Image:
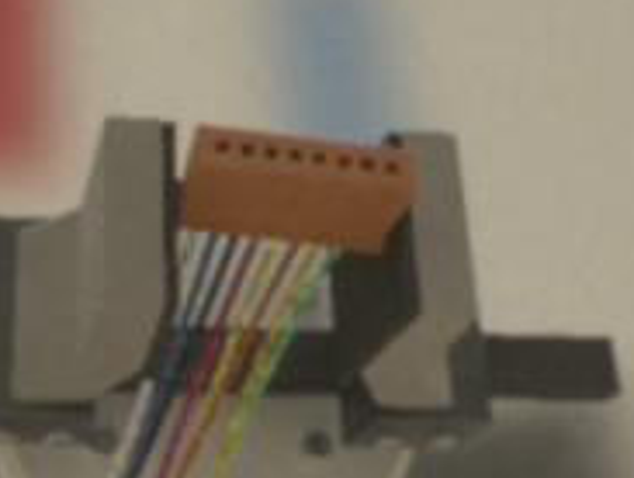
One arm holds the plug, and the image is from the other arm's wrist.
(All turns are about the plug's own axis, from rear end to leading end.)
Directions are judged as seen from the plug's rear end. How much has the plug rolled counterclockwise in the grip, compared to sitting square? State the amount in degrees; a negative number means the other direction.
5
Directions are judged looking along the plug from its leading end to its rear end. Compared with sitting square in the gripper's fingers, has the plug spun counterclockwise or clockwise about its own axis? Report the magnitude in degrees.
5° clockwise
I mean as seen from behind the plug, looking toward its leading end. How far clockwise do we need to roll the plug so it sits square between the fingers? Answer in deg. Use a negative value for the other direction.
5
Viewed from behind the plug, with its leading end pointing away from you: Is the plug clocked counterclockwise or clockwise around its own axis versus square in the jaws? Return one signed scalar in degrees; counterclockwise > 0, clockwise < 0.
5
